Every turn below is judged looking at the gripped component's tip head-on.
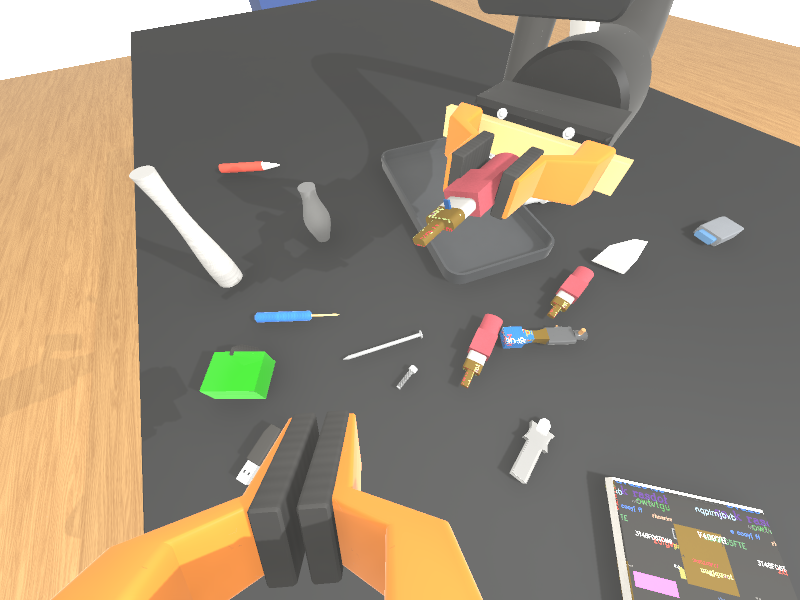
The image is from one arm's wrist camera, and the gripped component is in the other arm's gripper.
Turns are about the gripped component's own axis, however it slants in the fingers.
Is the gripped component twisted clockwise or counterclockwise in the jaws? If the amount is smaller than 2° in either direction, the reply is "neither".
Counterclockwise

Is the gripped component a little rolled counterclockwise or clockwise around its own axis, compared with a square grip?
Counterclockwise
